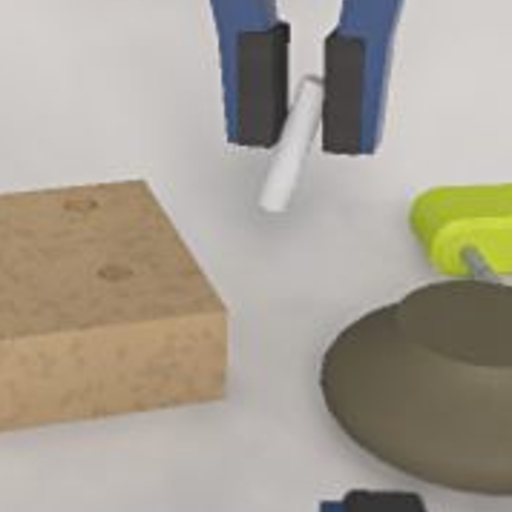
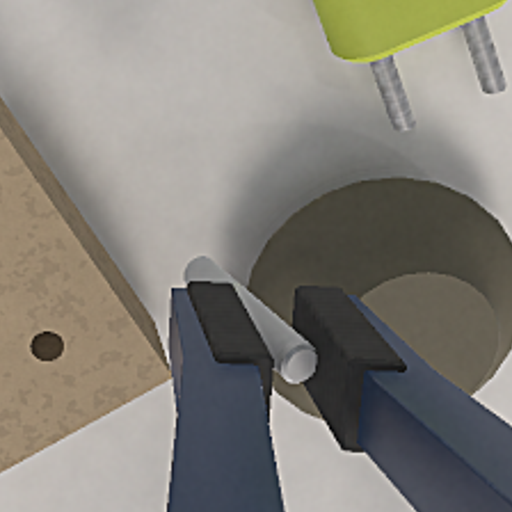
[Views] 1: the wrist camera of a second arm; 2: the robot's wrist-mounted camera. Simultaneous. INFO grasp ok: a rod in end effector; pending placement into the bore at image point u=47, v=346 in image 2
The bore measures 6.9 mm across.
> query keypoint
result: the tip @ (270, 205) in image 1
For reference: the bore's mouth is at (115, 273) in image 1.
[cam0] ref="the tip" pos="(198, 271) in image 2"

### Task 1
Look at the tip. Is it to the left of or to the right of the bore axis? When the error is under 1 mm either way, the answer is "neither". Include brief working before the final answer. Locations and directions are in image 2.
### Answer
Tip at (198, 271), bore at (47, 346)
Gap along the axis ≈ 9.7 mm
Pushed straight in, it lands at (186, 246)
Its miss has a component of 159.9 px right
Scale that way ≈ 5.01 px/mm
Offset = 159.9 / 5.01 = 31.9 mm
So: right

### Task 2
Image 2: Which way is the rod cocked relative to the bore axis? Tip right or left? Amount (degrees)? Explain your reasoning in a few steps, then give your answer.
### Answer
Tip at (198, 271)
30 mm back along its center line: (300, 364)
If it were straight, that would be at (246, 372)
The difference has a component of 56.4 px right
At about 6.81 px/mm, that's 56.4 / 6.81 = 8.3 mm
Its rear end leans asin(8.3 / 30) = 16° that way, so its tip points left
So: left, 16 degrees

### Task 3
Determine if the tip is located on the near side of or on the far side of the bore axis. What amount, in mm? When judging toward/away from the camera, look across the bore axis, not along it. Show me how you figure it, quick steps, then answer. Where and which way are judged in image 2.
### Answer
Image 2: tip at (198, 271), bore at (47, 346)
Image 1: tip at (270, 205), bore at (115, 273)
Let g be the gap along the axis, d the offset away from image 2's camera, and s the offset to the right in image 2
s ≈ 31.9 mm
In image 2 it looks -10.8 mm out along the axis: 0.56 g + 0.82 d - 0.14 s = -10.8
In image 1 it looks 14.0 mm out along the axis: 0.88 g - 0.47 d - 0.04 s = 14.0
Solving: g = 9.7 mm, d = -14.3 mm
So: near side, 14.3 mm

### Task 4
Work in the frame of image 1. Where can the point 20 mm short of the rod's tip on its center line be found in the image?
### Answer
(301, 124)

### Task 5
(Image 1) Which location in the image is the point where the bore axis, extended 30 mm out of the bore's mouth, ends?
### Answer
(114, 139)

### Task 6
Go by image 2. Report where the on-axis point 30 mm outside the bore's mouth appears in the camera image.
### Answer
(57, 452)

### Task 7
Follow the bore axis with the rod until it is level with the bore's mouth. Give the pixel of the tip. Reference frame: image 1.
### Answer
(269, 246)
